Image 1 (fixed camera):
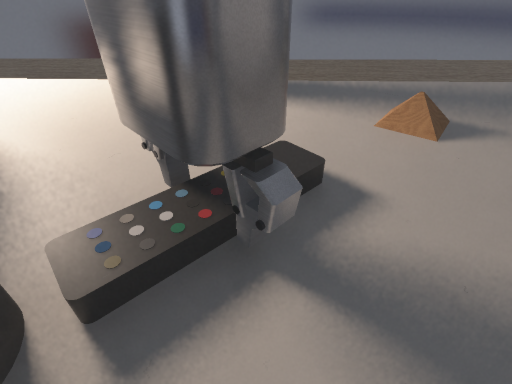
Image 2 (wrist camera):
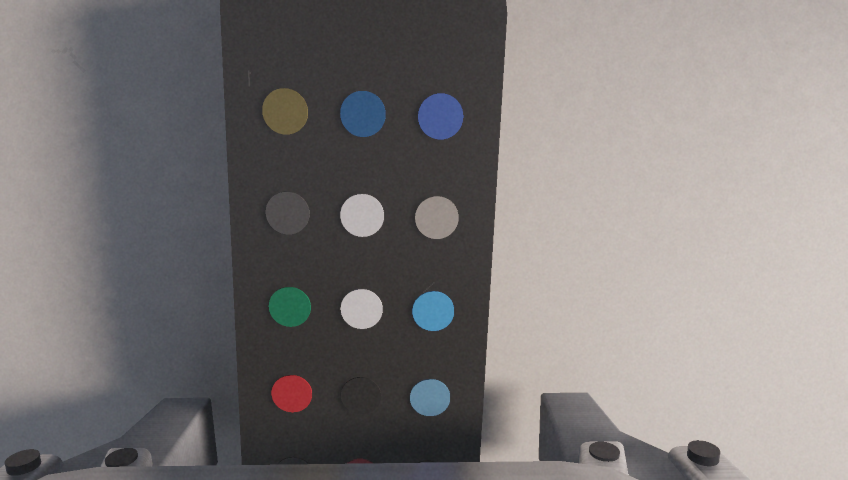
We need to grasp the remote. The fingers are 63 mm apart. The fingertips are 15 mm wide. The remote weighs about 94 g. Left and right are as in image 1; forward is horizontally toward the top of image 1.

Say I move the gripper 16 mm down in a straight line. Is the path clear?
No.
